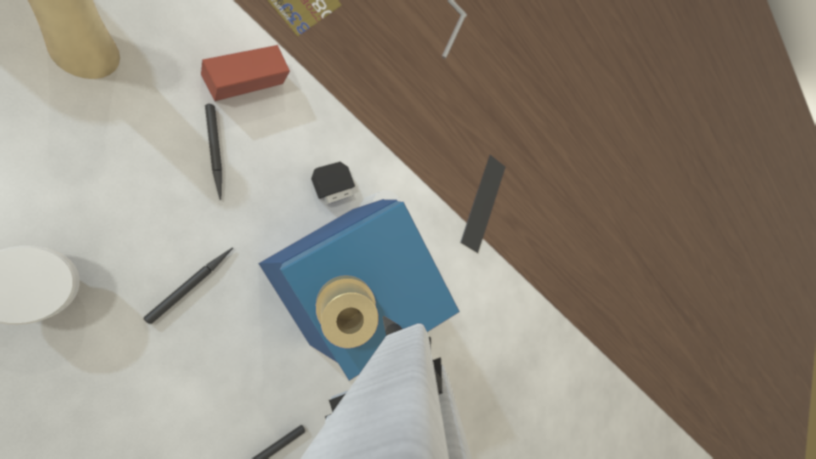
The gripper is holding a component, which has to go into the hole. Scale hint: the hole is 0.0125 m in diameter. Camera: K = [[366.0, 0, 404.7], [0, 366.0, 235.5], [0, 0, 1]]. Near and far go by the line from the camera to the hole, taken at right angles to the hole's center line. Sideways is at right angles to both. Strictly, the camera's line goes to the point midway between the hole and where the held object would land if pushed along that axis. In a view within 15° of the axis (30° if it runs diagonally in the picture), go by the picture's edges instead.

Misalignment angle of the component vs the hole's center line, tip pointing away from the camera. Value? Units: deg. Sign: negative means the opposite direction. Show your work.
If it were straight, the component would be seen about 21° from end-on
It's seen about 19° from end-on
Its tail end leans 21 - 19 = 2° closer to the camera, so its tip points farther from the camera
Final answer: 2
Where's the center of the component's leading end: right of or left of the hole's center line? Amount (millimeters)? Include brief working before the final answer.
Tip at (384, 317), hole at (350, 320)
Gap along the axis ≈ 10.9 mm
Pushed straight in, it lands at (379, 309)
Its miss has a component of 31.4 px right
Scale that way ≈ 2.22 px/mm
Offset = 31.4 / 2.22 = 14.1 mm
Final answer: Right, 14.1 mm
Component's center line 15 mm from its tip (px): (391, 327)
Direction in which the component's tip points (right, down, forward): [-0.24, -0.06, 0.97]
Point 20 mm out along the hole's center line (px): (355, 337)
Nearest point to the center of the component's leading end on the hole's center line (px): (352, 329)
